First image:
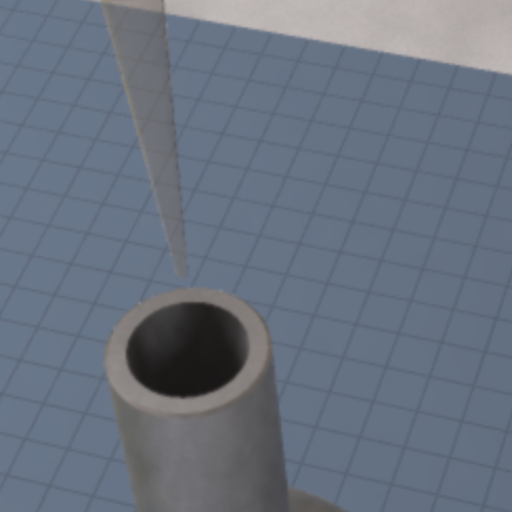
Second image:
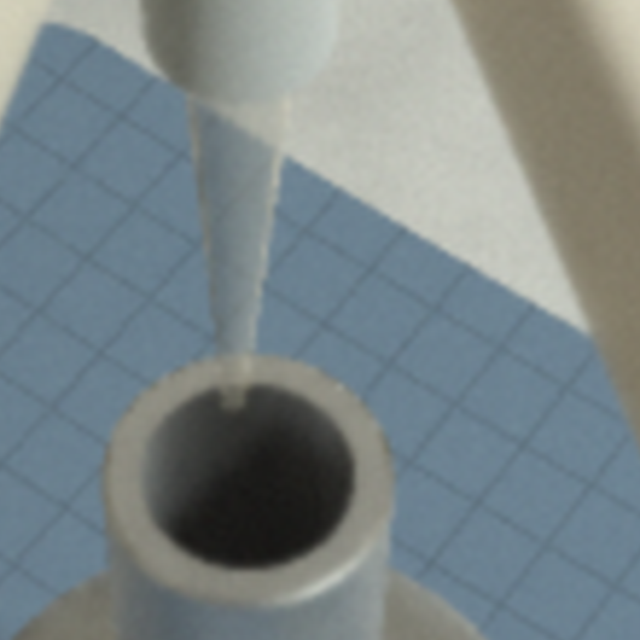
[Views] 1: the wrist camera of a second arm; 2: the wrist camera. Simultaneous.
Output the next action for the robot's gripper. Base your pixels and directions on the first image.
It's lined up and straight, so guide it straight in.
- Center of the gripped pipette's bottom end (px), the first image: [182, 274]
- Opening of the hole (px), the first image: [187, 348]
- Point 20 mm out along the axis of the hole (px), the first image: [167, 221]
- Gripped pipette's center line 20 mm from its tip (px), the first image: [156, 133]
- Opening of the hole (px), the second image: [247, 475]
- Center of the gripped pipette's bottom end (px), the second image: [233, 401]
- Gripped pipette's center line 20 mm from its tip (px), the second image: [236, 234]
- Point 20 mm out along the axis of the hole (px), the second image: [247, 319]
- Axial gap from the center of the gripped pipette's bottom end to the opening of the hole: 11.1 mm
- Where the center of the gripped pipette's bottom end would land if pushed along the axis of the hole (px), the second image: [234, 484]
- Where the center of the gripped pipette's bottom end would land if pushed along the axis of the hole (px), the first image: [193, 342]
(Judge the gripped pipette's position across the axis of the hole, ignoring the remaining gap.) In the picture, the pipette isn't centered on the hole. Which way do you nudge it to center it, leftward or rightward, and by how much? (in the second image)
Rightward, 0.8 mm
